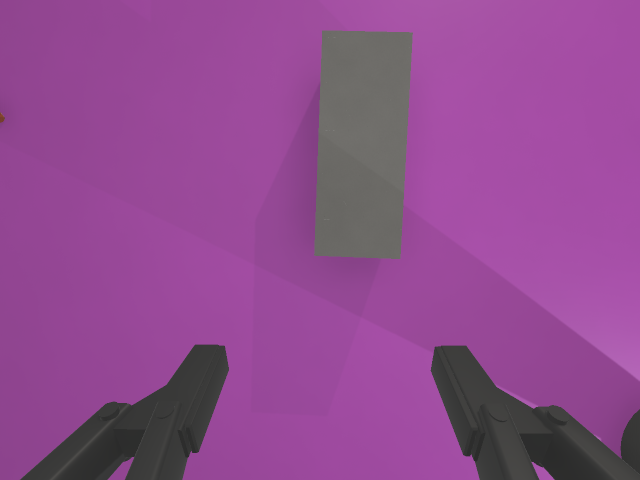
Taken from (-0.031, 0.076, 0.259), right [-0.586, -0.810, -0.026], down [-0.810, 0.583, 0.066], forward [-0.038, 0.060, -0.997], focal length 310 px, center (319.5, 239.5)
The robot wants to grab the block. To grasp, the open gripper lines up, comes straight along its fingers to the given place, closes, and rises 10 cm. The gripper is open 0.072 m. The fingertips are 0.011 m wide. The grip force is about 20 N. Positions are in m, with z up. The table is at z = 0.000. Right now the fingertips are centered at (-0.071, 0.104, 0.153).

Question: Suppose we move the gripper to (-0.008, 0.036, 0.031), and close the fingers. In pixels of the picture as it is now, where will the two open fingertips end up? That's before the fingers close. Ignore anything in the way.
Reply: (305, 161) and (405, 160)

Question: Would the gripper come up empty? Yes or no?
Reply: No
